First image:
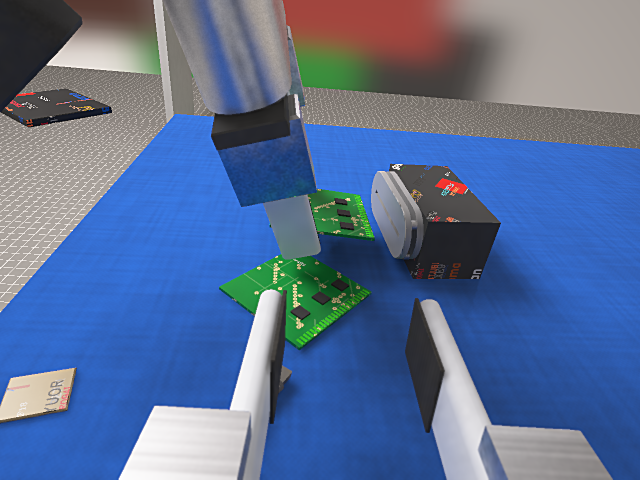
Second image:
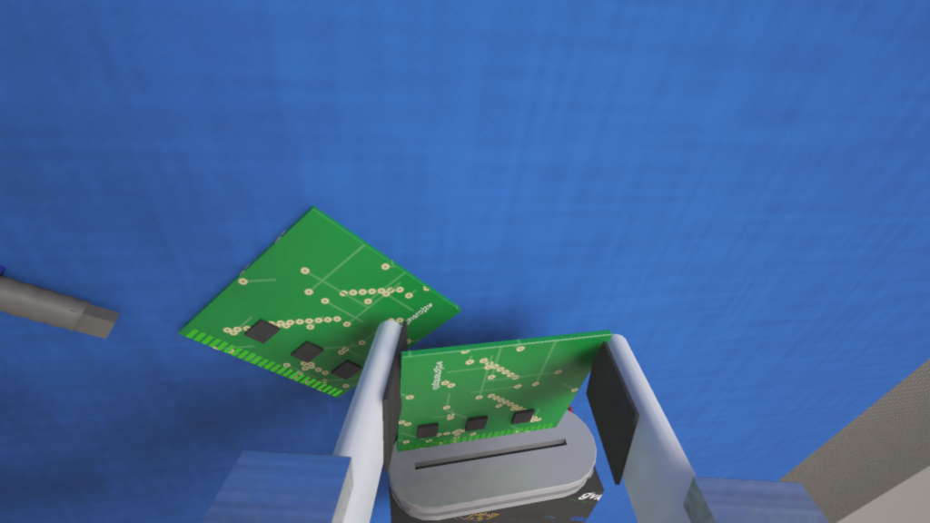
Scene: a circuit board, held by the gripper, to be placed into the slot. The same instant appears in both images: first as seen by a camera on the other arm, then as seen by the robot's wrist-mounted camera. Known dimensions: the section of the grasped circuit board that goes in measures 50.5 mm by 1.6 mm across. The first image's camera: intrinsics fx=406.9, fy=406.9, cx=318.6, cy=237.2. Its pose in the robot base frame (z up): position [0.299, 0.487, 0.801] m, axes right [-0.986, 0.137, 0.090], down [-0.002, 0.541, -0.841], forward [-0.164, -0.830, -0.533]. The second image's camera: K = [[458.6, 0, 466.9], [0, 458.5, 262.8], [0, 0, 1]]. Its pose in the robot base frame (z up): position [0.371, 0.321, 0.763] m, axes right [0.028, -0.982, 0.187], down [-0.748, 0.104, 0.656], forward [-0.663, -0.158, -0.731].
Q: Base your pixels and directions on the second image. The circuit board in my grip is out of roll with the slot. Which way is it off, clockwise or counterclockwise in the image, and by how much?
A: Counterclockwise, by 2°.

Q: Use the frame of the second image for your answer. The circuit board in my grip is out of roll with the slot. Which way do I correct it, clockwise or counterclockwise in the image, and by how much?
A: Clockwise, by 2°.

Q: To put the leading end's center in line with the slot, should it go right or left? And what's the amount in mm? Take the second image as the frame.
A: Right, 5.1 mm

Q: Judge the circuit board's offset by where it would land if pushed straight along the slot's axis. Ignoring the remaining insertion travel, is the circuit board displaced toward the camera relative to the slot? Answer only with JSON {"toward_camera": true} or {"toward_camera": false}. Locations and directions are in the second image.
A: {"toward_camera": true}

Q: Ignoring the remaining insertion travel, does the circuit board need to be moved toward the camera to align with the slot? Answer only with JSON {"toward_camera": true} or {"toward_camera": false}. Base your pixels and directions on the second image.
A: {"toward_camera": false}

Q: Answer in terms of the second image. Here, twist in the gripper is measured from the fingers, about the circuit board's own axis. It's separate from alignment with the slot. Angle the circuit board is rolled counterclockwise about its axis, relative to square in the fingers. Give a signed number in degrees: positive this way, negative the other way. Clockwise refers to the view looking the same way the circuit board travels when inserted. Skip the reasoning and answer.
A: 14

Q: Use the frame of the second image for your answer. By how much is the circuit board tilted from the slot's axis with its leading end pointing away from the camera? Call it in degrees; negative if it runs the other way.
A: 4

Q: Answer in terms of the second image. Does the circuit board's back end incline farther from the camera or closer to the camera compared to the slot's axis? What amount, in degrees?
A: Closer, 4 deg

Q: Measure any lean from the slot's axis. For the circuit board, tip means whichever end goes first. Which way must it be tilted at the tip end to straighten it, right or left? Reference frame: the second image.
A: right

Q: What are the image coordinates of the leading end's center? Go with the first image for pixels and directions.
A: x=366, y=215

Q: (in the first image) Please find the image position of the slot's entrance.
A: x=386, y=211

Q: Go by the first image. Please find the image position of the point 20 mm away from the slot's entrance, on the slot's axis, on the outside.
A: x=351, y=210

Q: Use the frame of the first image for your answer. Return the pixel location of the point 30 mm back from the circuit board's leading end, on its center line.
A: x=312, y=208

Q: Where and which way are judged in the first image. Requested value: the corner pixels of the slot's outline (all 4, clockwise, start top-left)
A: x=376, y=189, x=399, y=234, x=398, y=237, x=375, y=192

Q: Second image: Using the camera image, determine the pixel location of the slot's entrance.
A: x=492, y=453

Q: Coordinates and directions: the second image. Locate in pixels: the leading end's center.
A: x=479, y=436

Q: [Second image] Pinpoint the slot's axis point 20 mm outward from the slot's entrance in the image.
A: x=498, y=421

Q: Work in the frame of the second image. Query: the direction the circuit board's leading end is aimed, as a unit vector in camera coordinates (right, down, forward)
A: [-0.13, 0.69, 0.71]

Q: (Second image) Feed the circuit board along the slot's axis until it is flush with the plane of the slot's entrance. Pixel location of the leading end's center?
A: x=476, y=456

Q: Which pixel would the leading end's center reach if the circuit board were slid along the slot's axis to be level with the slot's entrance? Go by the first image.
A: x=388, y=216
